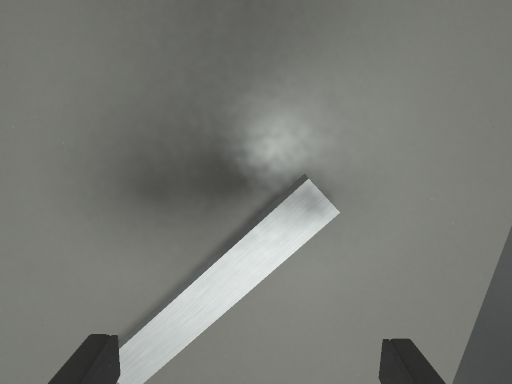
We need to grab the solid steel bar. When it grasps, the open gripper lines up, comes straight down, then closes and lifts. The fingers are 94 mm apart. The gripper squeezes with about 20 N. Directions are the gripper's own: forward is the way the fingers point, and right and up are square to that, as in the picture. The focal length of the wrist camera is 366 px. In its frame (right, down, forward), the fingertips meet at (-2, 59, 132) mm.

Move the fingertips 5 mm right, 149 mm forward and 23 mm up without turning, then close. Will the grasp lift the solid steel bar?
No.
